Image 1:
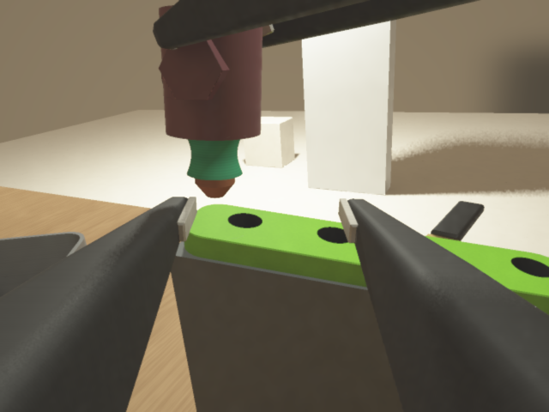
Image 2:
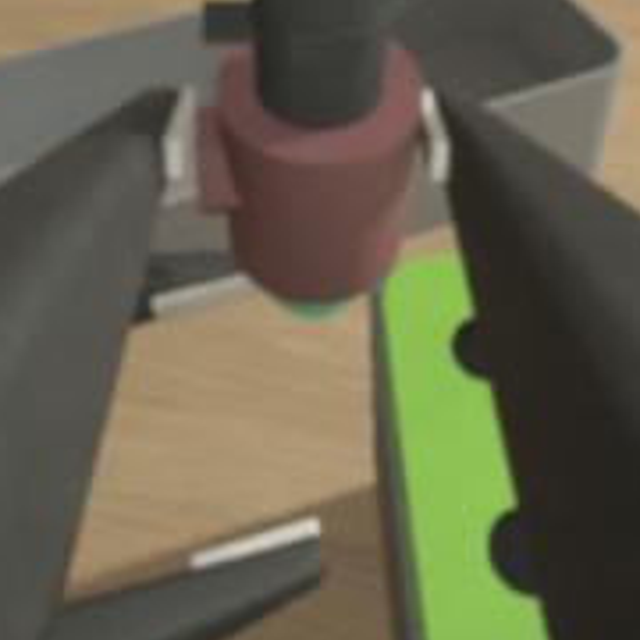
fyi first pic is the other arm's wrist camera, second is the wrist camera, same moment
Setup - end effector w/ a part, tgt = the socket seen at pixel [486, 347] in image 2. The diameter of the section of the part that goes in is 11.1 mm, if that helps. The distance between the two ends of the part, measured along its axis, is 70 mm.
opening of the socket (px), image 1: [245, 220]
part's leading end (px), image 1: [215, 195]
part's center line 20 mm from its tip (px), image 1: [213, 123]
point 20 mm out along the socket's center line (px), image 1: [248, 167]
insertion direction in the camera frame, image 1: [-0.08, 0.91, 0.40]
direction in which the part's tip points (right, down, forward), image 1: [-0.02, 0.95, 0.32]
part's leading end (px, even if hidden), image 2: [313, 296]
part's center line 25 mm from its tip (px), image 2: [316, 198]
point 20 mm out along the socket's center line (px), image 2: [499, 294]
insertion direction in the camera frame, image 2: [0.05, 0.64, 0.77]
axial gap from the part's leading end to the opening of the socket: 20 mm
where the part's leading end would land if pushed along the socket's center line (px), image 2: [320, 350]
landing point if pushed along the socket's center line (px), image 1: [213, 259]
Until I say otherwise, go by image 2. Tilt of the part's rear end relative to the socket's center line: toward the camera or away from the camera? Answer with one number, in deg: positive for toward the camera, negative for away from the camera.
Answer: -5
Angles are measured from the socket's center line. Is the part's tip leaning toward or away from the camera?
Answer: It's leaning toward the camera.
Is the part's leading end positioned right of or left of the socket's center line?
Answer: left
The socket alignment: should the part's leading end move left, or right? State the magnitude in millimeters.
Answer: 29 mm right
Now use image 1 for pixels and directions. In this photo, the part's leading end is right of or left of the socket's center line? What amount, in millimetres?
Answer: 10 mm left
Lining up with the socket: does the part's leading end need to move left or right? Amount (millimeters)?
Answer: 10 mm right
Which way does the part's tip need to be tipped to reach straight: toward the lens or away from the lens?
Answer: Away from the lens, by 5°.
